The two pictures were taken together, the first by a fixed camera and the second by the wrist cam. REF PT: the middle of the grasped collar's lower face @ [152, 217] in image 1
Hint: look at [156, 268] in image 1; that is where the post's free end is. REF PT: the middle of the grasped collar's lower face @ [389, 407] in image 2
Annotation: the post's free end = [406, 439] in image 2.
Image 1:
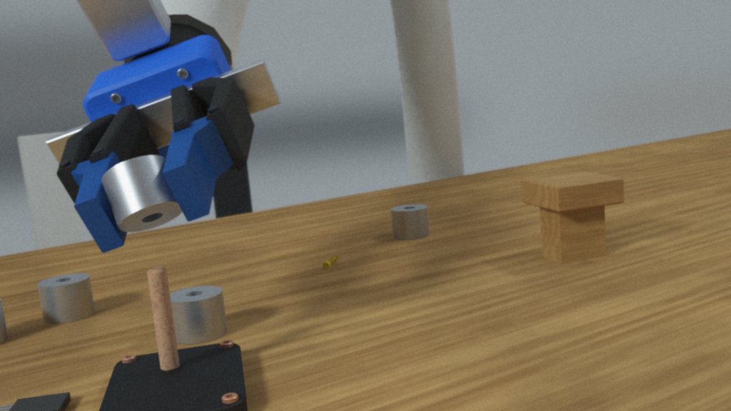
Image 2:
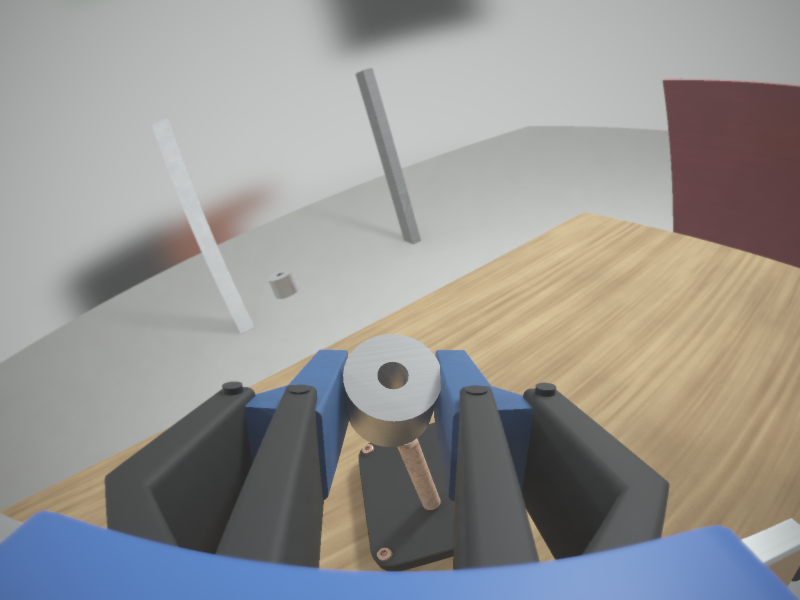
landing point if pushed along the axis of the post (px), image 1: [159, 265]
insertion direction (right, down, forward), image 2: [0.26, 0.86, 0.44]
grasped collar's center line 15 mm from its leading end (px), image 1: [139, 183]
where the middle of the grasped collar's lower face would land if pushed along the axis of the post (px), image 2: [405, 447]
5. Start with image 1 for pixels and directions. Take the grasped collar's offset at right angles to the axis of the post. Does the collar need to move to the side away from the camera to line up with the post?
No
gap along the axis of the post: 19.1 mm
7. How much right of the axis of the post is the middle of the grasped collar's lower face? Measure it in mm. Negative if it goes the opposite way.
1.1
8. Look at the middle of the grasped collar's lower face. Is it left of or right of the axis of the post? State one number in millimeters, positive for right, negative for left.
1.1
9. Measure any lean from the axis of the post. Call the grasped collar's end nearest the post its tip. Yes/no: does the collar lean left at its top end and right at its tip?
yes
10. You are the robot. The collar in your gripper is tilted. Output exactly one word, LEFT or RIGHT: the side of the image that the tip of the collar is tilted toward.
RIGHT
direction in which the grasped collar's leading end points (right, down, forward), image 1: [0.40, 0.89, -0.22]
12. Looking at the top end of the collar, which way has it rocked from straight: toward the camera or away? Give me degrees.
Away from the camera, 27.6°
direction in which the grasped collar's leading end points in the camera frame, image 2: [-0.07, 0.64, 0.77]
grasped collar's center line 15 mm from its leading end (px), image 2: [392, 384]
